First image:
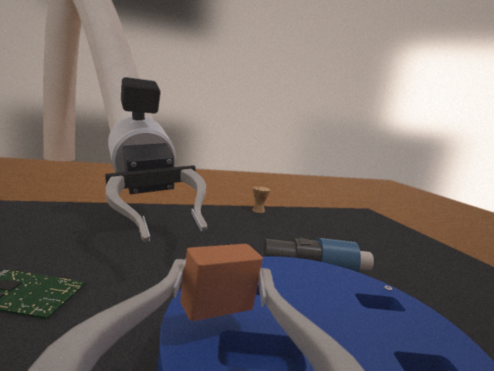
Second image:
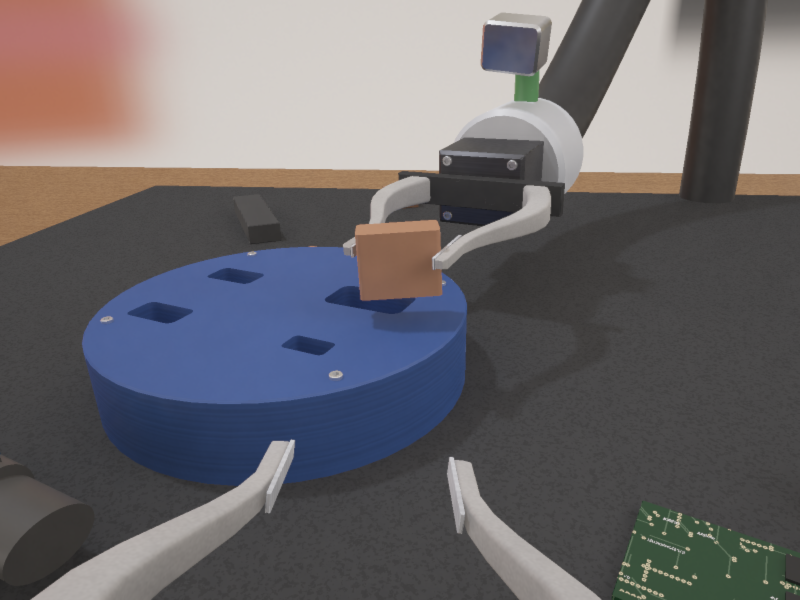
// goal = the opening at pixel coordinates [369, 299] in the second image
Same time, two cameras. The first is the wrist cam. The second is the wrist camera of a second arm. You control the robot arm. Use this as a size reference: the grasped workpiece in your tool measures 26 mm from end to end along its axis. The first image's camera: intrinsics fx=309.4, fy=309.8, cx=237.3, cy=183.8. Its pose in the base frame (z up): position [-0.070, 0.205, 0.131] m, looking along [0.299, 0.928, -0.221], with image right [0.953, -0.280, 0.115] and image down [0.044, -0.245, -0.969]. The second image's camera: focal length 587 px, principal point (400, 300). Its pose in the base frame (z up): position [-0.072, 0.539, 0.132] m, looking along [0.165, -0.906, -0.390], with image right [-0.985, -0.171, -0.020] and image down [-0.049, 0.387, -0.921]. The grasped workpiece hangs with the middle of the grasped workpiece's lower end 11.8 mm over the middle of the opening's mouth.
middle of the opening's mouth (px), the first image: (261, 350)
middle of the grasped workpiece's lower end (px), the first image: (217, 304)
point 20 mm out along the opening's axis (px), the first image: (267, 309)
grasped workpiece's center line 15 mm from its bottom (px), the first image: (221, 275)
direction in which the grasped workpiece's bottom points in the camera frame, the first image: [-0.16, 0.96, 0.22]
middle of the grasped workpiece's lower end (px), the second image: (401, 291)
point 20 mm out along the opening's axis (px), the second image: (368, 255)
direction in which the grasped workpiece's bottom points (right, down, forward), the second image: [0.06, 0.93, 0.37]
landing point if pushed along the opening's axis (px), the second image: (401, 317)
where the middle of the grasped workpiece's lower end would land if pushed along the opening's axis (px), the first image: (214, 326)
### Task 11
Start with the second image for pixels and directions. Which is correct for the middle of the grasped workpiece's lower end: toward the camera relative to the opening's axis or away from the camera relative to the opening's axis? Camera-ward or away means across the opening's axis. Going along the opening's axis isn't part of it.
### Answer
toward
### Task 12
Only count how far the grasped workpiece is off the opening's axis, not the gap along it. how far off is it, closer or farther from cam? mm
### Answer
closer, 20.8 mm
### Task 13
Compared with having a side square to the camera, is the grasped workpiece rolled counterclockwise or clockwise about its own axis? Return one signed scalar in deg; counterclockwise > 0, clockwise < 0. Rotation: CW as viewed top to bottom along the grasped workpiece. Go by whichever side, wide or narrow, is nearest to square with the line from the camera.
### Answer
0
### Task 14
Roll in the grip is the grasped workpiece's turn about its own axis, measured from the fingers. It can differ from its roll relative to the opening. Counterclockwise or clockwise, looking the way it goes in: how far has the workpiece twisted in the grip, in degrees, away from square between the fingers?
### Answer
counterclockwise, 28 degrees
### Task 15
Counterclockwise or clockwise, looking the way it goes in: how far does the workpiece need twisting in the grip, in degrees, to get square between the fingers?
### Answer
clockwise, 28 degrees
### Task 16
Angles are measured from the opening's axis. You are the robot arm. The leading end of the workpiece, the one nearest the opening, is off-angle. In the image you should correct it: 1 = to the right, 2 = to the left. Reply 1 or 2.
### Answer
2
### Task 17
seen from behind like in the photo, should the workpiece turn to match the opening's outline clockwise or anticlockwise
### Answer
clockwise
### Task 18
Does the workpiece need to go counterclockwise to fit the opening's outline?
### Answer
No
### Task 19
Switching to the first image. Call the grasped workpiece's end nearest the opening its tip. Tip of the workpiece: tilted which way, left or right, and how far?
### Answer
3° to the left
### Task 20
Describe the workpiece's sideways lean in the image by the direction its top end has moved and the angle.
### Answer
Right, 3°
